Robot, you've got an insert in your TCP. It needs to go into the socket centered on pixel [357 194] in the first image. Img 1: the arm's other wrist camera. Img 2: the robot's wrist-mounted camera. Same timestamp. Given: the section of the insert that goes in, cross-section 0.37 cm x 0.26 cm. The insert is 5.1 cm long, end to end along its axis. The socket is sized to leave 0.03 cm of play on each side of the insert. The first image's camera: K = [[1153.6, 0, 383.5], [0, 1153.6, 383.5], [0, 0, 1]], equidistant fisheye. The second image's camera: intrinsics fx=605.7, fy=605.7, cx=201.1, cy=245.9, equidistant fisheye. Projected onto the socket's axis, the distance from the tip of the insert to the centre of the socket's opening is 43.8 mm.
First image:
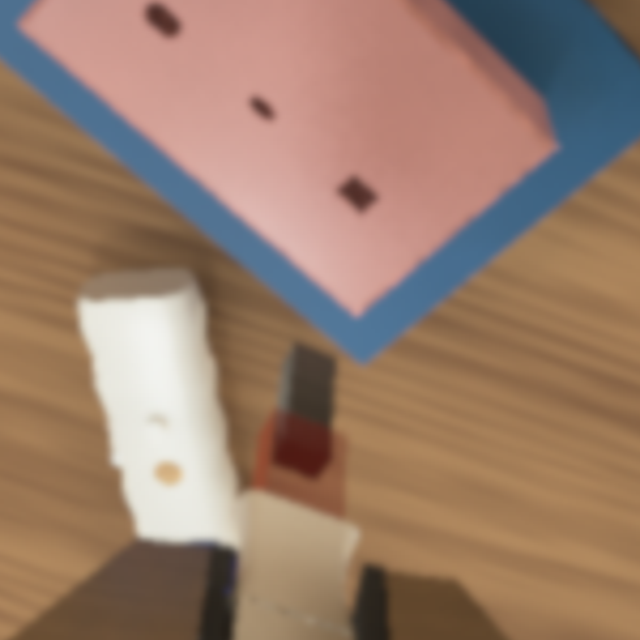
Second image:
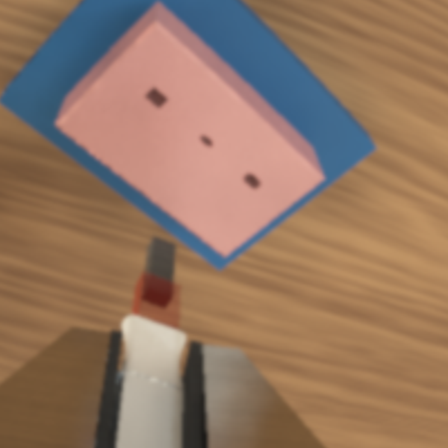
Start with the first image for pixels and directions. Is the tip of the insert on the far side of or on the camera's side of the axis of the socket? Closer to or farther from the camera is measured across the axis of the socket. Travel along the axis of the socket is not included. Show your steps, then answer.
The first image: tip at (309, 360), socket at (357, 194)
The second image: tip at (161, 245), socket at (156, 98)
Let g be the gap along the axis, d the offset away from the first image's camera, and s the offset to the right in the first image
s ≈ -2.5 mm
In the first image it looks 13.7 mm out along the axis: 0.42 g + 0.91 d + 0.02 s = 13.7
In the second image it looks 22.7 mm out along the axis: 0.41 g - 0.91 d - 0.03 s = 22.7
Solving: g = 43.8 mm, d = -5.1 mm
Final answer: Camera's side
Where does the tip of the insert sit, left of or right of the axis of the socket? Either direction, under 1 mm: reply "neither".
Left
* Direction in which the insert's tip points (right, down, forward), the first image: [0.00, -0.59, 0.81]
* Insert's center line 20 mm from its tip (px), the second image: (154, 335)
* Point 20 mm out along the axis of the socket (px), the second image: (153, 142)
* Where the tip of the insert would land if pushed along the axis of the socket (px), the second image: (165, 121)
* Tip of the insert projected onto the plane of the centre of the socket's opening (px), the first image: (341, 149)
